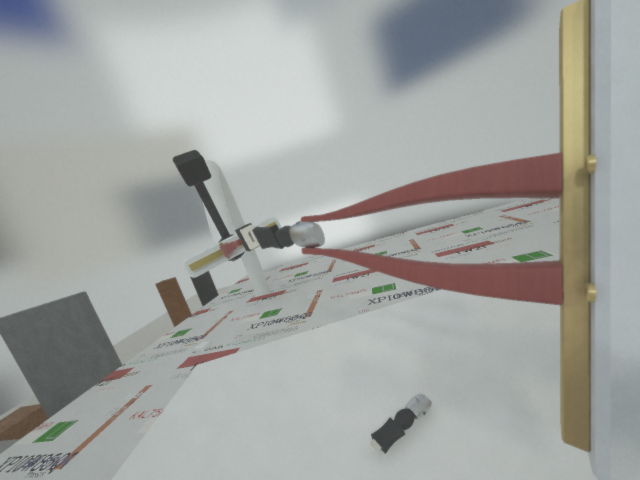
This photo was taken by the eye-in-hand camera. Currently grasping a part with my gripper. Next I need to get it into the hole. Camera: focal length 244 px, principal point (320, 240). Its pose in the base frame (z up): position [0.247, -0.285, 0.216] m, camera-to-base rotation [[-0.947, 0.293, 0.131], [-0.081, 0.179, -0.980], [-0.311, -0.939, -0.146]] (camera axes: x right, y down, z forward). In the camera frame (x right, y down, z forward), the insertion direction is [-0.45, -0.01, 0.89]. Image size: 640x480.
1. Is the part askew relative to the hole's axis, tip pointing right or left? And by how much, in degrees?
Left, 19.6 deg
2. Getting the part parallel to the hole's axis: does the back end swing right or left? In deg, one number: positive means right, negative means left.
-19.6
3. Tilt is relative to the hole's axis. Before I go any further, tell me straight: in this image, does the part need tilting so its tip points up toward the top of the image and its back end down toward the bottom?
Yes
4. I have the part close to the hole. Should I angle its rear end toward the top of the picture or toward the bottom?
Bottom
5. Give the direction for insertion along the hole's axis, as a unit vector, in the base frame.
[0.54, -0.84, 0.01]
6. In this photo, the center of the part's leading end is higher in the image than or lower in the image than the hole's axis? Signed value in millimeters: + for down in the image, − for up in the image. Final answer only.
0.9
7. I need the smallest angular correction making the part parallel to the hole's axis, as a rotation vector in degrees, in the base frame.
[4, 2, -19]
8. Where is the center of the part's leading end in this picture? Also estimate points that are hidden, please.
(256, 238)
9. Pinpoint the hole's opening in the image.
(251, 237)
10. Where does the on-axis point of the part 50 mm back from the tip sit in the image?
(298, 235)
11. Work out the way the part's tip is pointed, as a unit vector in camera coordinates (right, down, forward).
[-0.72, 0.03, 0.69]
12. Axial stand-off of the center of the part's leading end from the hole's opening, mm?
Unclear when looking along the axis: about 12 to 35 mm. A look from the side would settle it.
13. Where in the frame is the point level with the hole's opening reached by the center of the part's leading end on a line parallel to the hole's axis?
(249, 238)
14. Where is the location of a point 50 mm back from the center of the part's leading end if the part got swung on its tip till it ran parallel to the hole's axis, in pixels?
(274, 238)
